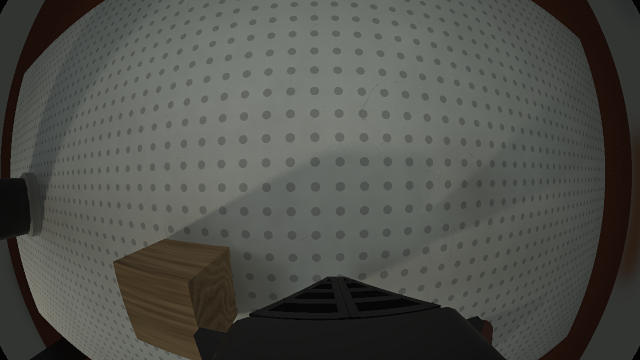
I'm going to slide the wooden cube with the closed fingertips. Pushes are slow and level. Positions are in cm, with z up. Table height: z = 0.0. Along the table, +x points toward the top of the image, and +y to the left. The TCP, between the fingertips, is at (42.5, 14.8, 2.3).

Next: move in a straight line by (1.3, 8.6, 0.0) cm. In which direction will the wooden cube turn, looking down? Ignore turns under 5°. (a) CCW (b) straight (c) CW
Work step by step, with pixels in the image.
The push goes from (335, 288) to (180, 256).
In the image, it goes mostly left.
The center of mass is at (180, 295).
The push's line passes above the center of mass.
Pushing left, above the center of mass, turns it counterclockwise.
Answer: a
